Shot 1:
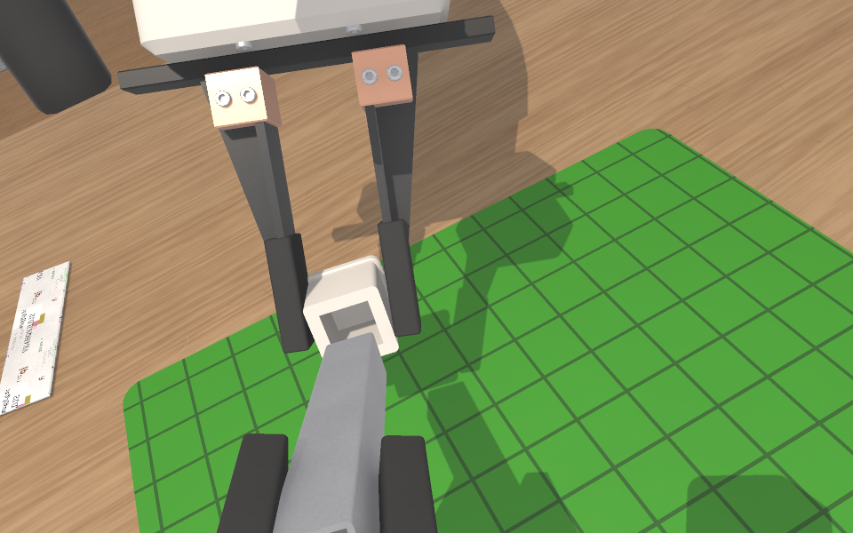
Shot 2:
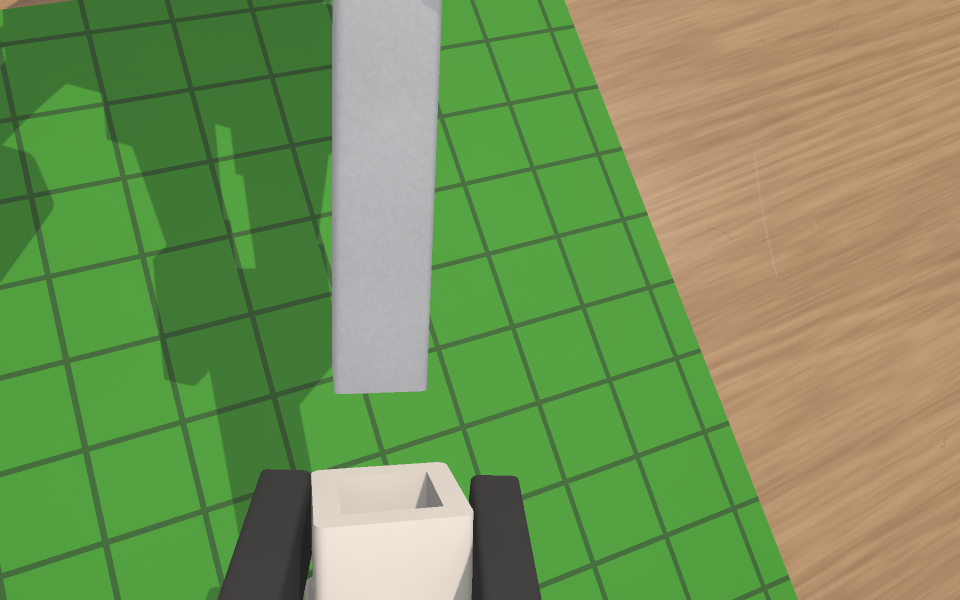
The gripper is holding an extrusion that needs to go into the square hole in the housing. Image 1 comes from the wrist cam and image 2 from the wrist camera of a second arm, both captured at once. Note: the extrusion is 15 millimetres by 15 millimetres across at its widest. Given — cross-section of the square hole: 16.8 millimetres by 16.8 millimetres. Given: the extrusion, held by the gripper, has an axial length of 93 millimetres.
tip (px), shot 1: x=356, y=361
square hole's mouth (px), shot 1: x=351, y=329
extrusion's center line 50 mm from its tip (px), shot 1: x=342, y=442
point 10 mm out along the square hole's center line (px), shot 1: x=351, y=344
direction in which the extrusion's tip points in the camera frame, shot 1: [-0.04, -0.23, 0.97]
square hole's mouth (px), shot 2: x=387, y=491
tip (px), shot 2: x=377, y=375
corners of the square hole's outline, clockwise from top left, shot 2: x=336, y=477, x=426, y=471, x=443, y=506, x=341, y=514
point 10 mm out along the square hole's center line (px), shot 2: x=387, y=435
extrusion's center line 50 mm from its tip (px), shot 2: x=383, y=69
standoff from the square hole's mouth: 20.7 mm
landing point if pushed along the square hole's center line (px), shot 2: x=377, y=490
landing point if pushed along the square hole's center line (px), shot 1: x=357, y=329
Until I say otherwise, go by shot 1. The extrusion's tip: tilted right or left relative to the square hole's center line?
right
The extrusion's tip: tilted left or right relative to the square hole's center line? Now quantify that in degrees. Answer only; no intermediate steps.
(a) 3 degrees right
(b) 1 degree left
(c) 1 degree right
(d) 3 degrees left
a
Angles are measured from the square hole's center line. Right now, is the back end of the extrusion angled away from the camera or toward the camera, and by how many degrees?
Toward the camera, 9 degrees
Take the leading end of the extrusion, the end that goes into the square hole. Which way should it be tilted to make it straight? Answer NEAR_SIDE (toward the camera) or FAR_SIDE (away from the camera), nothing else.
NEAR_SIDE
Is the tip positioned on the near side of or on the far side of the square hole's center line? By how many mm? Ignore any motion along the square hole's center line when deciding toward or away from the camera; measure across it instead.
near side, 0.2 mm
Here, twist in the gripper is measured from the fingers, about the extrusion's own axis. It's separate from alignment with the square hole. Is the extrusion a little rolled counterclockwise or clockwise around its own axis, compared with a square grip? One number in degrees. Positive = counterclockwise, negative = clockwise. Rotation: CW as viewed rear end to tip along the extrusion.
21
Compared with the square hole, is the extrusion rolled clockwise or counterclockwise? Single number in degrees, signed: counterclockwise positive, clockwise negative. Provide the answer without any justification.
-1
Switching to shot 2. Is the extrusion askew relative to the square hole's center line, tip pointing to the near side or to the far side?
far side
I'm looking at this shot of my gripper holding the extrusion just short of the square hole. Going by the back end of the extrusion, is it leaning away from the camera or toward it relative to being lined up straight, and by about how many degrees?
Toward the camera, 9°
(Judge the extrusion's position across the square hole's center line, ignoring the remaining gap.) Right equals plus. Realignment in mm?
1.7 mm
